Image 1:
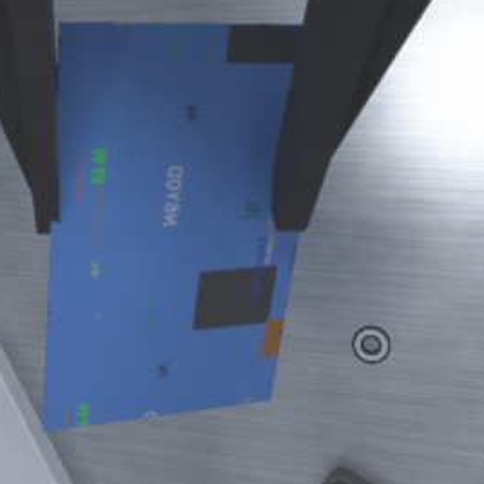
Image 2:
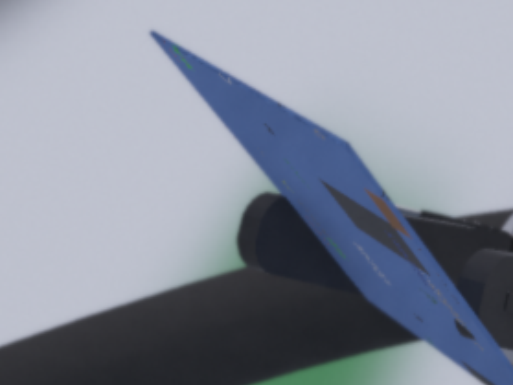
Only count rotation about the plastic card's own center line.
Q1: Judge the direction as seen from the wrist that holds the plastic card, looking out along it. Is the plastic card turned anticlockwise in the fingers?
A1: Yes
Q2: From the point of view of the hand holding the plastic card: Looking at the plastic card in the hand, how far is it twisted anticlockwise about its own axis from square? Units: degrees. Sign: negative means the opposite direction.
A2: 16.6
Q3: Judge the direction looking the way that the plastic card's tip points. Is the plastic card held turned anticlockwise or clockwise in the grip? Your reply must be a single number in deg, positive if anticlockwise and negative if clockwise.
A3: 16.6
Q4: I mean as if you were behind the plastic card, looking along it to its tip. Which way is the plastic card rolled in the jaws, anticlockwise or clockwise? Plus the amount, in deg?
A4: Anticlockwise, 16.6°
